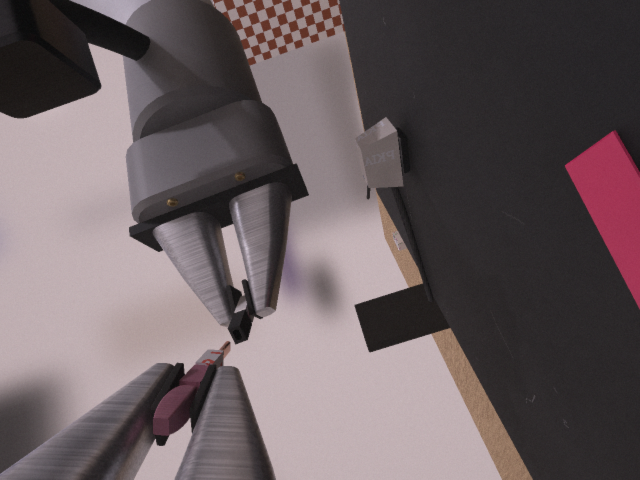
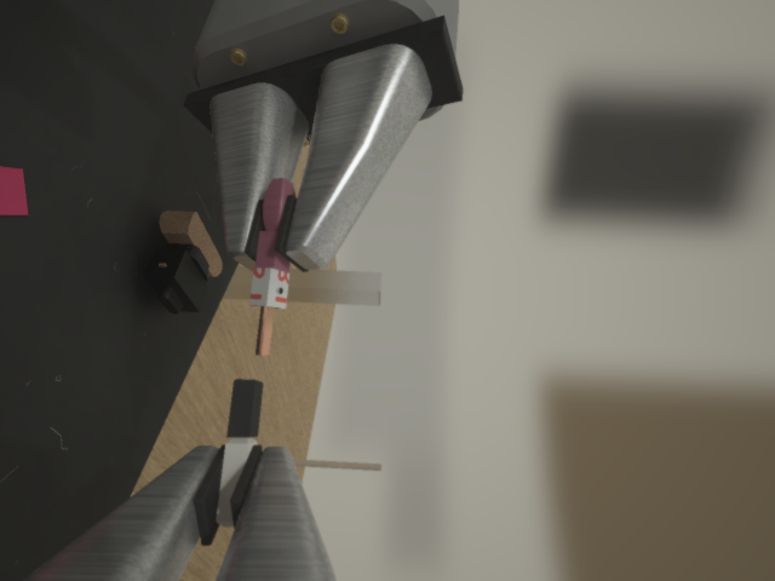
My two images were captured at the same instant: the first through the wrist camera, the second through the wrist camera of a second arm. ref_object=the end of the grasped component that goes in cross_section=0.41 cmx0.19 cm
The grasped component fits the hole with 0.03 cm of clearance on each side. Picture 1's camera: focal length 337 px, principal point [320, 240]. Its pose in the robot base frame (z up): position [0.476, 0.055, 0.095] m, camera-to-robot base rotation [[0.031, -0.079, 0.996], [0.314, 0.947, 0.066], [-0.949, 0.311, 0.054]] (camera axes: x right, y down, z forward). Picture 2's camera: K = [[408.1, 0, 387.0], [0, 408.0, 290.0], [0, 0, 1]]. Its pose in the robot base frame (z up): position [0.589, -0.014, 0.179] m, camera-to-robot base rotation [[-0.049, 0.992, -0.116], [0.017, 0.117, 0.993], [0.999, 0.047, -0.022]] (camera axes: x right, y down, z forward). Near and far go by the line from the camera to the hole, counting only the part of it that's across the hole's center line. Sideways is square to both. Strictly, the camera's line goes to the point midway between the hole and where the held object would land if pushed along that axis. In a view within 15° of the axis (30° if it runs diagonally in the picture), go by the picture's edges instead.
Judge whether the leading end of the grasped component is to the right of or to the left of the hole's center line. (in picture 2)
Right

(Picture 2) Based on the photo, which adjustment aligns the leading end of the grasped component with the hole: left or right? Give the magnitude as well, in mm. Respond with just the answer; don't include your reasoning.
2.4 mm left

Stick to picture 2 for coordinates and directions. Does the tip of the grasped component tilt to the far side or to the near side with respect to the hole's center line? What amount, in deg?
12 deg to the far side

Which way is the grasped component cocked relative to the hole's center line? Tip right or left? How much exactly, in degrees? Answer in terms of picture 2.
0 deg

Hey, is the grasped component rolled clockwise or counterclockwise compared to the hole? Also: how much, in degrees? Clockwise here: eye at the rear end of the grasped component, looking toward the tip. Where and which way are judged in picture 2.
23 deg clockwise
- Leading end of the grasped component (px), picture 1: [228, 346]
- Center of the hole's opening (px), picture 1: [237, 334]
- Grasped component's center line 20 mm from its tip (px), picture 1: [206, 372]
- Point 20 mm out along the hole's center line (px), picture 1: [226, 366]
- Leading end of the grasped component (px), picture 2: [262, 355]
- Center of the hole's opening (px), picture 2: [249, 380]
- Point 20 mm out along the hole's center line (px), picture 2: [258, 302]
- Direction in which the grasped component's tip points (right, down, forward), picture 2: [-0.08, 0.99, -0.11]
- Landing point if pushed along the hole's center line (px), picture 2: [259, 380]
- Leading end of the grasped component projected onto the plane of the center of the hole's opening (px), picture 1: [231, 337]

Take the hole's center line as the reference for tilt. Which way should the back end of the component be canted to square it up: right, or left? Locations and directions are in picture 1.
It should be canted right.

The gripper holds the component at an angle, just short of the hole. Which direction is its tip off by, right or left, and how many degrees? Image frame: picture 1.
Right, 10 degrees
